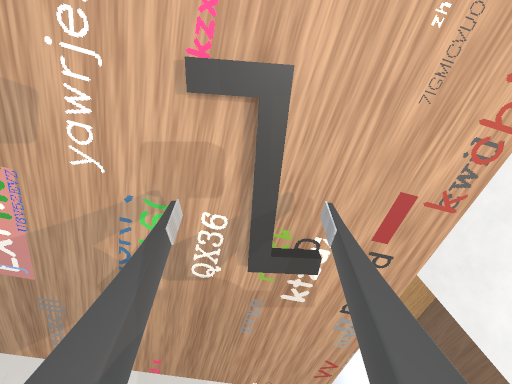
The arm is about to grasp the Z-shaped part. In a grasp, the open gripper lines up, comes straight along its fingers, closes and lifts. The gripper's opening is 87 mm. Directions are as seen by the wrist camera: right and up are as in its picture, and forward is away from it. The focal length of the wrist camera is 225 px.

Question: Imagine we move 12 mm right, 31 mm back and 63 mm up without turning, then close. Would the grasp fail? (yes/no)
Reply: yes
